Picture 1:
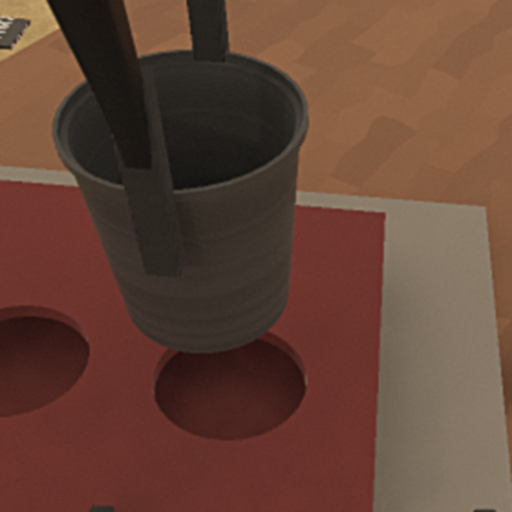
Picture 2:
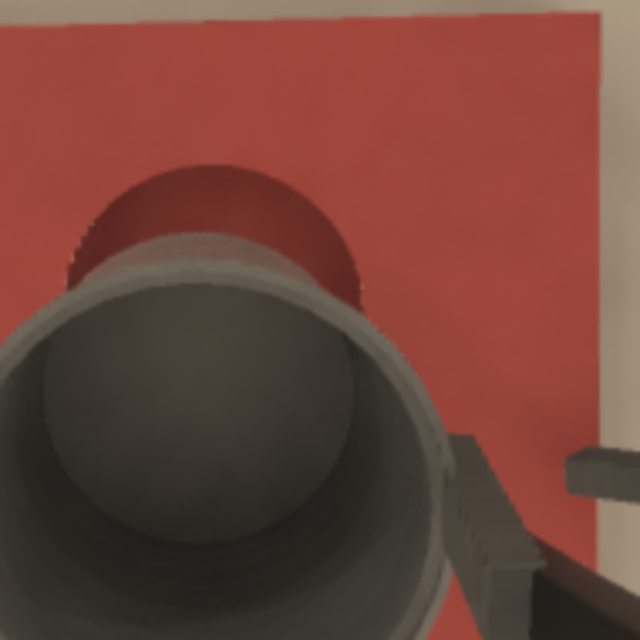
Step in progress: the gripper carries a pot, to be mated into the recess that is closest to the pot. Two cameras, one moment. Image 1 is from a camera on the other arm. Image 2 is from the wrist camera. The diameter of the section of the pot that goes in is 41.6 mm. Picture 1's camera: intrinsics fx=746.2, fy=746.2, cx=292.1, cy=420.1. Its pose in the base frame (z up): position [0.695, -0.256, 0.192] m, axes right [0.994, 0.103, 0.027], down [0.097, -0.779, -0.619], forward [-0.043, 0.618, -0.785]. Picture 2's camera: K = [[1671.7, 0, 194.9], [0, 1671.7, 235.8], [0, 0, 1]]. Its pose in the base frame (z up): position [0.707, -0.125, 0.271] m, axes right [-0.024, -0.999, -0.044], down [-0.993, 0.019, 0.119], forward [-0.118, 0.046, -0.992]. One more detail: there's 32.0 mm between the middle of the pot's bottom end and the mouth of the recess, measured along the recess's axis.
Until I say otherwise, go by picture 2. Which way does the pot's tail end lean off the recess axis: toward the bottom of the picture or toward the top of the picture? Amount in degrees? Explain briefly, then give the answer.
Leading end at [198, 392]
30 mm back along its center line: [197, 461]
If it were straight, that would be at [187, 450]
The difference has a component of 11.4 px toward the bottom of the picture
At about 8.9 px/mm, that's 11.4 / 8.9 = 1.3 mm
Its tail end leans asin(1.3 / 30) = 2° that way, so its leading end points toward the top of the picture
Final answer: down, 2 degrees
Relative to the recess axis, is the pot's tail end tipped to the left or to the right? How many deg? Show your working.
Leading end at [198, 392]
30 mm back along its center line: [197, 461]
If it were straight, that would be at [187, 450]
The difference has a component of 10.7 px to the right
At about 9.09 px/mm, that's 10.7 / 9.09 = 1.2 mm
Its tail end leans asin(1.2 / 30) = 2° that way, so its leading end points to the left
Final answer: right, 2 degrees
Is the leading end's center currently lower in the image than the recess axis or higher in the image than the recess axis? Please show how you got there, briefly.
Leading end at [198, 392], recess at [212, 316]
Gap along the axis ≈ 32.0 mm
Pushed straight in, it lands at [207, 346]
Its miss has a component of 30.3 px toward the bottom of the picture
Scale that way ≈ 6.74 px/mm
Offset = 30.3 / 6.74 = 4.5 mm
Final answer: lower
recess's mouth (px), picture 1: [229, 378]
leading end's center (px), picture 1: [208, 292]
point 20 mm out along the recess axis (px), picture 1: [227, 329]
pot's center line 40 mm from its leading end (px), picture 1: [187, 154]
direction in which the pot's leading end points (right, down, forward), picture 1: [0.02, 0.59, 0.81]
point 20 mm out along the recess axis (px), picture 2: [207, 341]
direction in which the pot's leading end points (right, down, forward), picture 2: [0.00, -0.16, 0.99]
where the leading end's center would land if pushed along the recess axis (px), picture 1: [215, 375]
